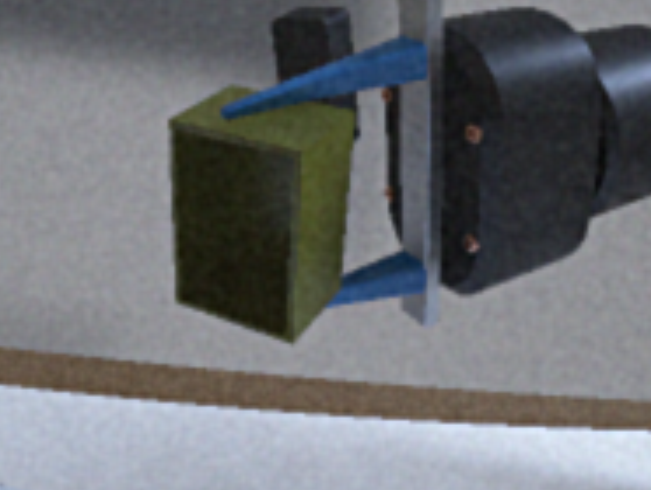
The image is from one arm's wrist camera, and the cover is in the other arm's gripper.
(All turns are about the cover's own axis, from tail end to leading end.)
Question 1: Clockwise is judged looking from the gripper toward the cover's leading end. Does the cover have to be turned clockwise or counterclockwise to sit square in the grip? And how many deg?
Clockwise, 7°
